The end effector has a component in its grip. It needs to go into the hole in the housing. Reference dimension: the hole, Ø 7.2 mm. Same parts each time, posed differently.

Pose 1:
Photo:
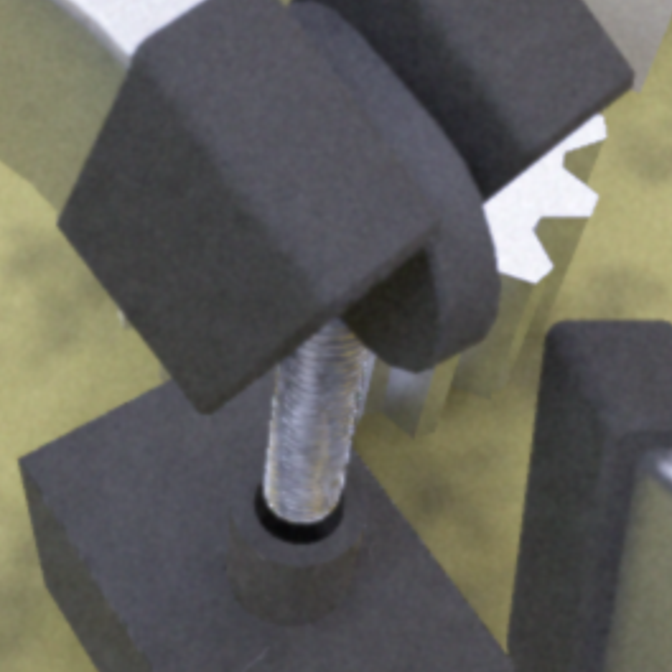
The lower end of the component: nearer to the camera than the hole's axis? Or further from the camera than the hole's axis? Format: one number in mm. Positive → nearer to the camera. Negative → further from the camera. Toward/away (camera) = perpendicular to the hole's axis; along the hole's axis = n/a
0.0
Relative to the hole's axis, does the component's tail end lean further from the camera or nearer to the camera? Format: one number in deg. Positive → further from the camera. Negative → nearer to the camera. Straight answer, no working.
0
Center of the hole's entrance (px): [299, 503]
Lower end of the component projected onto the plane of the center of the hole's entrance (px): [299, 503]
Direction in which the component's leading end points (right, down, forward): [-0.01, 0.41, 0.91]
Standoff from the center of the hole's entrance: 2.3 mm

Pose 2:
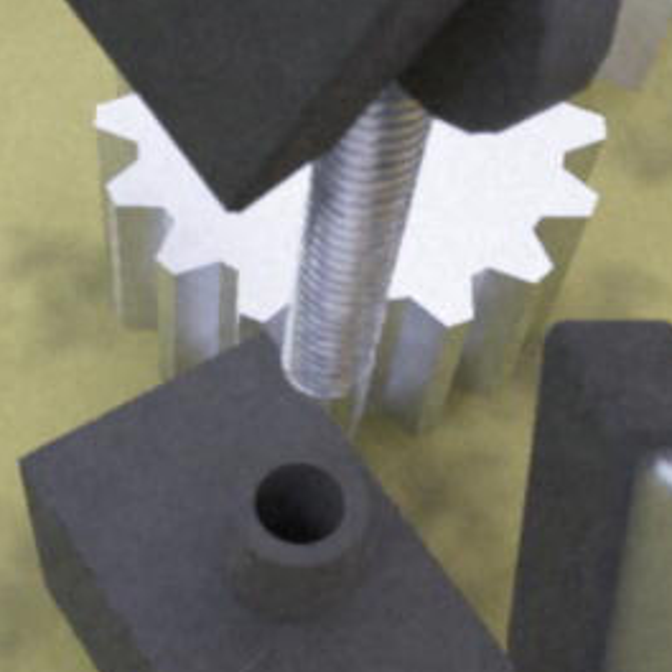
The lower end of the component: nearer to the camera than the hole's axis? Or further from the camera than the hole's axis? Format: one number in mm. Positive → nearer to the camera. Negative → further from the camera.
+0.1
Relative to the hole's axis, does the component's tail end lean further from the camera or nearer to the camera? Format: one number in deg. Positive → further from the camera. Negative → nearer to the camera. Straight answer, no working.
+1
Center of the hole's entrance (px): [299, 503]
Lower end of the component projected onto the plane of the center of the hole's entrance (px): [301, 505]
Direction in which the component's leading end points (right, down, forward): [-0.03, 0.43, 0.90]
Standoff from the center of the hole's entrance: 20.8 mm

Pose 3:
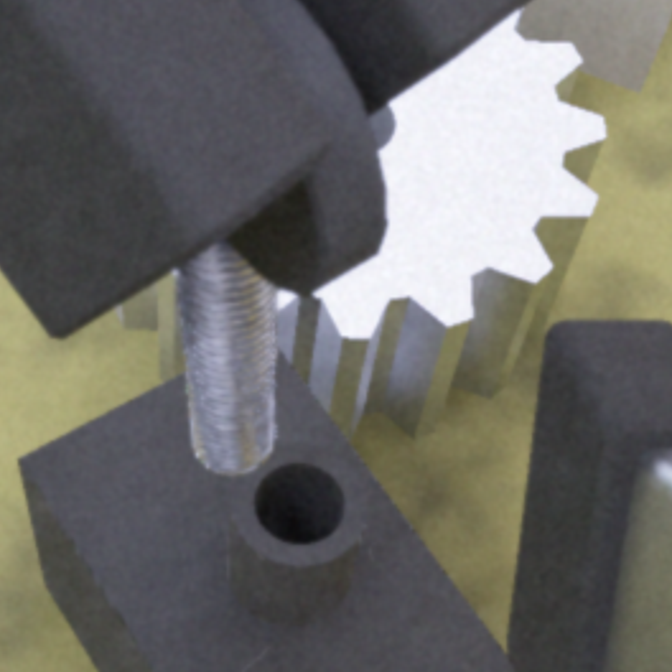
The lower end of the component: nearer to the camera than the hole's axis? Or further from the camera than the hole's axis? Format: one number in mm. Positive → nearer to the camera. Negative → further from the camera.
+1.7
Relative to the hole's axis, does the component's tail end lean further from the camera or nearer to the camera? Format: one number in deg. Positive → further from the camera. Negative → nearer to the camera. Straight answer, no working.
-2
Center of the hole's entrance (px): [299, 503]
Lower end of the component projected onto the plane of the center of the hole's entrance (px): [228, 515]
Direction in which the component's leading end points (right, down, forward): [0.04, 0.39, 0.92]
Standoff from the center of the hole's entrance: 12.1 mm
